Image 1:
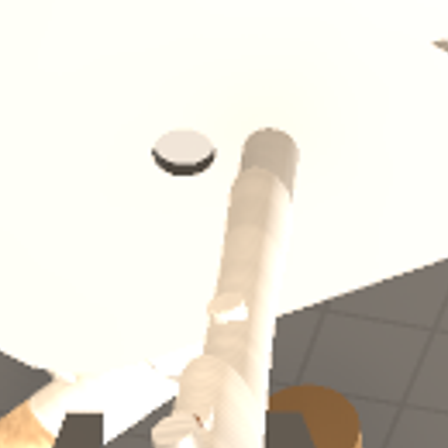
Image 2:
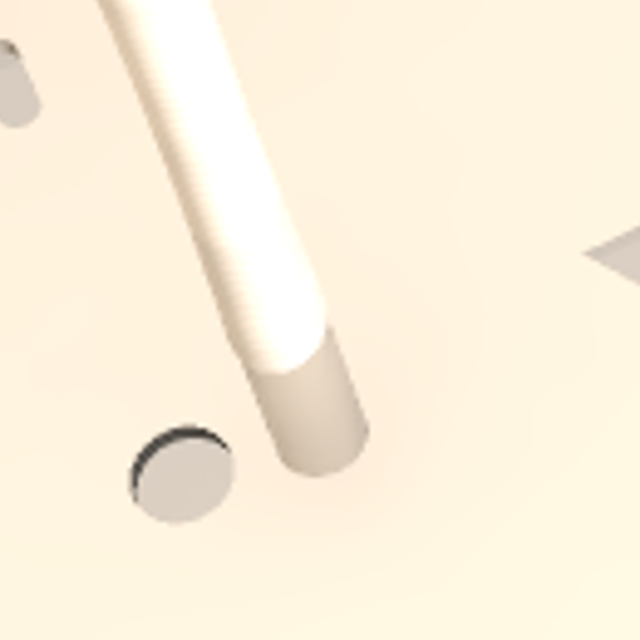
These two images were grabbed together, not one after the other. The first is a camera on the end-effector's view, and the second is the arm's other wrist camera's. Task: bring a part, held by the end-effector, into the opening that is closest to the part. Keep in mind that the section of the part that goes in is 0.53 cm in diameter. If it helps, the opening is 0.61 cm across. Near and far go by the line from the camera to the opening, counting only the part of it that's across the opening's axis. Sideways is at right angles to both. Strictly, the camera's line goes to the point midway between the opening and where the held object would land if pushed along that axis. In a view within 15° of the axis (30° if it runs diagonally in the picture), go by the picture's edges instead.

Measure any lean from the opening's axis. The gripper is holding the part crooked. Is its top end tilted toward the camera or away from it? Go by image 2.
away
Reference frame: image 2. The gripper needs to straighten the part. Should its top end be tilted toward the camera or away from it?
toward
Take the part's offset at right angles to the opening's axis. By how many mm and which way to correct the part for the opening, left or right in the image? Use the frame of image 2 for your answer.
8 mm left
